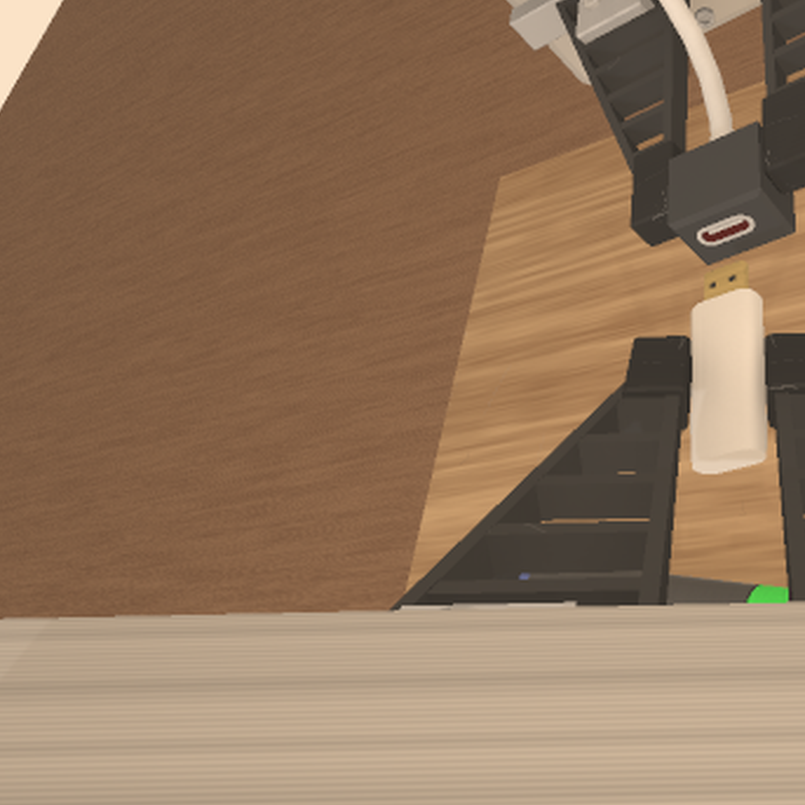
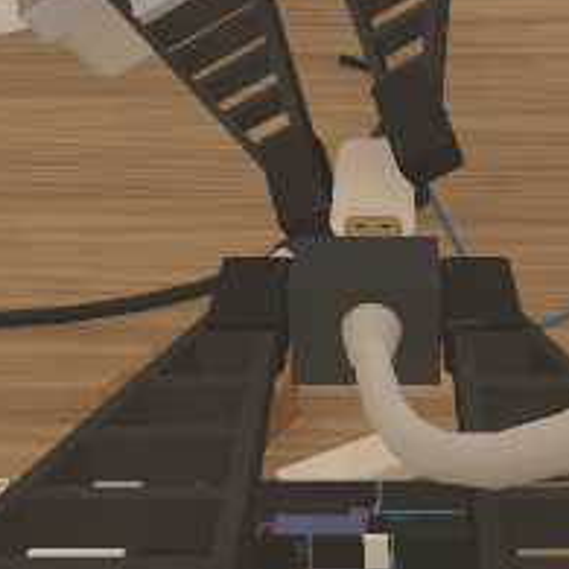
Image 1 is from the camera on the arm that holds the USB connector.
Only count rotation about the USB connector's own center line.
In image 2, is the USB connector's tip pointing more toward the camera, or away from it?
Toward
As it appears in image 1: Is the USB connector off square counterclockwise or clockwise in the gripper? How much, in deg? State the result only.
Counterclockwise, 29°
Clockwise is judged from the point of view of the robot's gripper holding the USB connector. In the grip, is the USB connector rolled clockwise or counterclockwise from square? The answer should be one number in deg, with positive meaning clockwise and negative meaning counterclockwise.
-29
